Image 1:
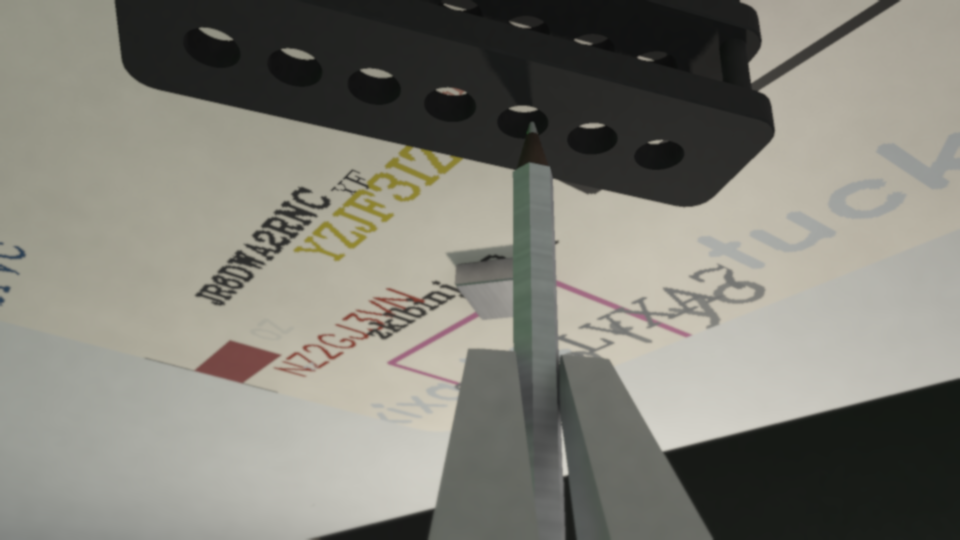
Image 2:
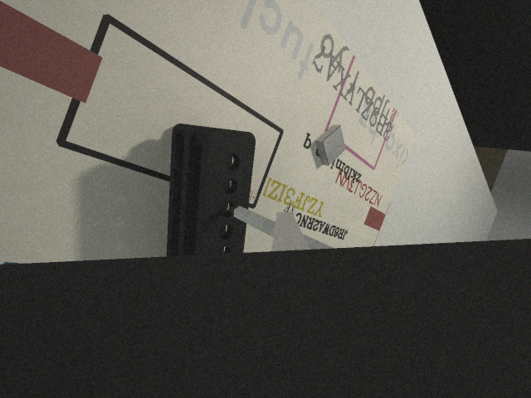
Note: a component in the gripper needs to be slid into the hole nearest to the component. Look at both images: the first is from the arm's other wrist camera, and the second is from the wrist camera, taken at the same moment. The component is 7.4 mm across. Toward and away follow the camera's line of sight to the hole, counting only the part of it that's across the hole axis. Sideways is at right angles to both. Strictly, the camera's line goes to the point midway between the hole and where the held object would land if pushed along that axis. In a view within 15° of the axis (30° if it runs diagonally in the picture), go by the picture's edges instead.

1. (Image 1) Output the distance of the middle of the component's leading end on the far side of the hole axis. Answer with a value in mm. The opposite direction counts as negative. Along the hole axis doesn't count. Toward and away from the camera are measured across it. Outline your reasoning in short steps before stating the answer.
Image 1: leading end at [532, 123], hole at [522, 122]
Image 2: leading end at [227, 207], hole at [228, 209]
Let g be the gap along the axis, d the offset away from image 1's camera, and s the offset to the right in image 1
s ≈ 1.7 mm
In image 1 it looks 0.1 mm out along the axis: 0.78 g + 0.63 d = 0.1
In image 2 it looks -1.1 mm across the axis (down is positive): -0.71 d - 0.71 s = -1.1
Solving: g = 0.2 mm, d = -0.2 mm
Answer: -0.2

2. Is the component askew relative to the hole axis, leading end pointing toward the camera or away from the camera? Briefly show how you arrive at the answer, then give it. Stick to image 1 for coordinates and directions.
Leading end at [532, 123]
50 mm back along its center line: [536, 383]
If it were straight, that would be at [524, 386]
The difference has a component of 3.8 px toward the camera
At about 2.39 px/mm, that's 3.8 / 2.39 = 1.6 mm
Its rear end leans asin(1.6 / 50) = 2° that way, so its leading end points away from the camera
Answer: Away
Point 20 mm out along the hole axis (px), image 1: [519, 217]
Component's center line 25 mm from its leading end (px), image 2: [253, 219]
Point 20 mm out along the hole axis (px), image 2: [249, 220]
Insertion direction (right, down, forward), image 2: [-0.64, -0.25, 0.73]
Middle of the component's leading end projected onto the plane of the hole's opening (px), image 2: [227, 207]
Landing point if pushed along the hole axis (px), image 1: [532, 122]
